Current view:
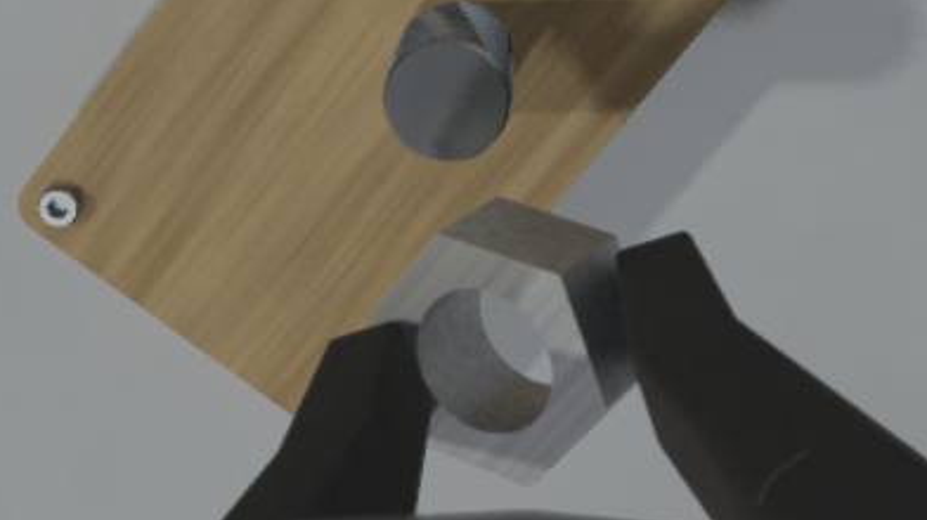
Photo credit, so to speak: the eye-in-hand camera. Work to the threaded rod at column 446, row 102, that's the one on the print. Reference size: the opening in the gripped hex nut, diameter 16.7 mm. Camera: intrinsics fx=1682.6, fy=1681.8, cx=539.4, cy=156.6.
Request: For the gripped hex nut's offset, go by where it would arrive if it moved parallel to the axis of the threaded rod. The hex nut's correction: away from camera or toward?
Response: Toward the camera.
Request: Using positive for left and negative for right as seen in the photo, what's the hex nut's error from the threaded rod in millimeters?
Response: -13 mm
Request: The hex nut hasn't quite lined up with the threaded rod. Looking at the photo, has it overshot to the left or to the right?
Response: It has overshot to the right.
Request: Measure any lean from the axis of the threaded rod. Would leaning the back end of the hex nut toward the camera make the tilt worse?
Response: No
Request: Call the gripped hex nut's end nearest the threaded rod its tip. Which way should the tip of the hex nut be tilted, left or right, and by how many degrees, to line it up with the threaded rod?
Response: Left, 28 degrees
